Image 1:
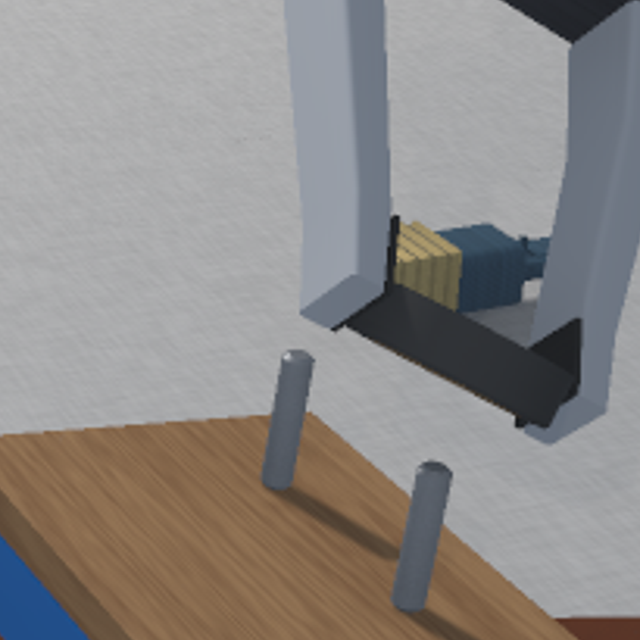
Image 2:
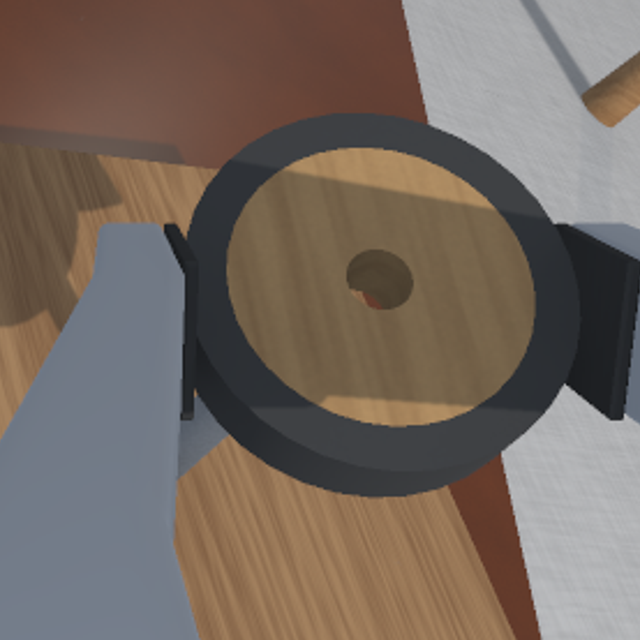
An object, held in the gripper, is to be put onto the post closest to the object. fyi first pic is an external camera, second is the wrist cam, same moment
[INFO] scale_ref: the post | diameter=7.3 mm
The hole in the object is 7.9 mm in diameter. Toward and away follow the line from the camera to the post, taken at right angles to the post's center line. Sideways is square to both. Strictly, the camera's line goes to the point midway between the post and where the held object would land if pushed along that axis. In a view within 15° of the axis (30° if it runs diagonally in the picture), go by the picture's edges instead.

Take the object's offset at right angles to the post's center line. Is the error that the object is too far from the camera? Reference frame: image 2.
No
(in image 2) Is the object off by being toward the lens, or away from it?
Toward the lens, 2 mm.
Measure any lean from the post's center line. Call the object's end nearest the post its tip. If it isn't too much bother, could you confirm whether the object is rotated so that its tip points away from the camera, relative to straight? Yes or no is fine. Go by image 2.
Yes
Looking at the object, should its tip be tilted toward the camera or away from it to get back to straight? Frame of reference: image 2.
toward
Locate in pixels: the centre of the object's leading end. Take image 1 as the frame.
(443, 377)
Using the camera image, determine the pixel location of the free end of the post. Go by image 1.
(436, 466)
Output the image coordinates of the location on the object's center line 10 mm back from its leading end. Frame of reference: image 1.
(466, 333)
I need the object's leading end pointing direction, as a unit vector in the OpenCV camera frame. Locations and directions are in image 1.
[-0.46, 0.89, 0.03]
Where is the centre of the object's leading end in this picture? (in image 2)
(354, 318)
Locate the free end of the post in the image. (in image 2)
(267, 364)
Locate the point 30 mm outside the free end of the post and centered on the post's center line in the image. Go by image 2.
(403, 238)
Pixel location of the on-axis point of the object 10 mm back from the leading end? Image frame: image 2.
(375, 285)
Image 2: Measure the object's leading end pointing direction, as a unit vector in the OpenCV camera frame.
[0.00, 0.45, 0.89]
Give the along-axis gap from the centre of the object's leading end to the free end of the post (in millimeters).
18
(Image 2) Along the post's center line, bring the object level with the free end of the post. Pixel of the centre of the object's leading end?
(275, 389)
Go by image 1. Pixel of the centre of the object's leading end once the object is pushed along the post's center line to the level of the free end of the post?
(426, 457)
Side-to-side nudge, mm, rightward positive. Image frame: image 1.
2 mm
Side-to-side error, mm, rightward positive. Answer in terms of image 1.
-2 mm
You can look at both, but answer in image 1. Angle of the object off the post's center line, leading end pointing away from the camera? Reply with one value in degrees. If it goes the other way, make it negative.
-23
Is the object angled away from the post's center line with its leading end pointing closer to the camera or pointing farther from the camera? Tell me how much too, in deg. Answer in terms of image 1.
23° closer
